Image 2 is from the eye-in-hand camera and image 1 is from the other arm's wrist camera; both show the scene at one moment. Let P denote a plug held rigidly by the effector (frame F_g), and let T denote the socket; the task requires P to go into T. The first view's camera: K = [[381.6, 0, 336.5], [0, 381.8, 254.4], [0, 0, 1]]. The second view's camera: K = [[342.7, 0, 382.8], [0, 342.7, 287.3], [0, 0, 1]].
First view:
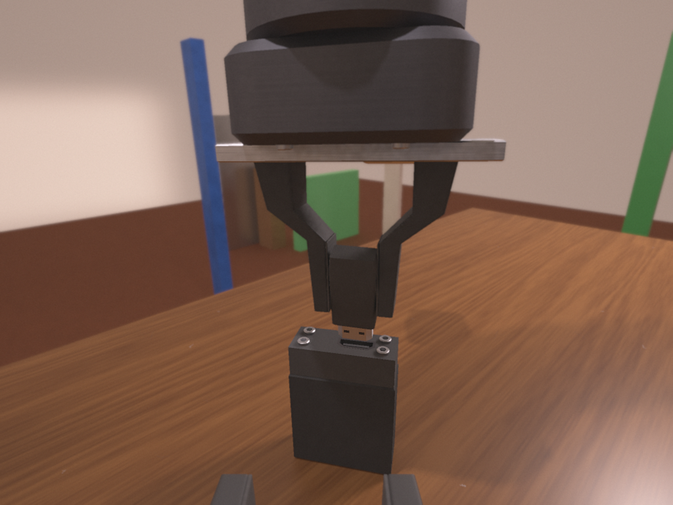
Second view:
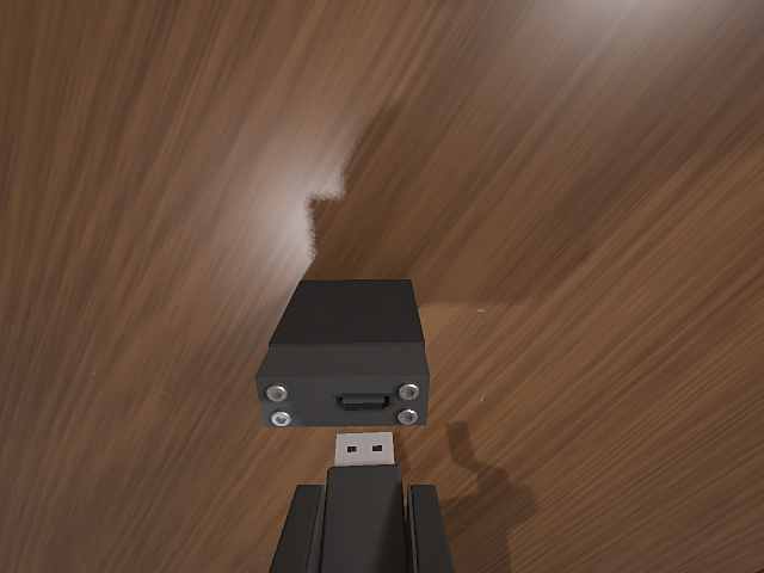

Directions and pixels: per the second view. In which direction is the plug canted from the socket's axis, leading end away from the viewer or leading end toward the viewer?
toward

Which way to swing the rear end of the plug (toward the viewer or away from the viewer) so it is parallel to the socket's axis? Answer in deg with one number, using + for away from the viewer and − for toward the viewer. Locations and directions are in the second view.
-14

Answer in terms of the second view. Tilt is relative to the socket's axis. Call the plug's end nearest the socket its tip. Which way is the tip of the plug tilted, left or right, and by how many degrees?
Left, 2 degrees

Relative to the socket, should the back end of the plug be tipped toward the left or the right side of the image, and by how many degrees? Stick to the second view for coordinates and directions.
Toward the left side, 2 degrees

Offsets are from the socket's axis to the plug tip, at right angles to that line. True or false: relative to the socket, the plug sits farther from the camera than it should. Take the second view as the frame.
True
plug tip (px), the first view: (355, 335)
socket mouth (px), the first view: (355, 344)
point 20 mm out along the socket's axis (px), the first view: (356, 302)
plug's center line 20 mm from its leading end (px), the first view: (354, 298)
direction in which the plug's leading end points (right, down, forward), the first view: [0.04, 0.83, 0.56]
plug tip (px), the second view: (364, 436)
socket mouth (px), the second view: (363, 403)
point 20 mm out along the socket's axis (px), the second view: (360, 470)
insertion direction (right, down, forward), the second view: [-0.02, -0.42, 0.91]
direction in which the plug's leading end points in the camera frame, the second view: [-0.04, -0.63, 0.78]
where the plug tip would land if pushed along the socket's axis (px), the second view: (365, 416)
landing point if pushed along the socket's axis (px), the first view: (355, 350)

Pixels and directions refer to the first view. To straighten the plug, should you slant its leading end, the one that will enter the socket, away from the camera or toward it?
toward

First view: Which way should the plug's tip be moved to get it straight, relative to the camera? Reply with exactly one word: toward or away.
toward
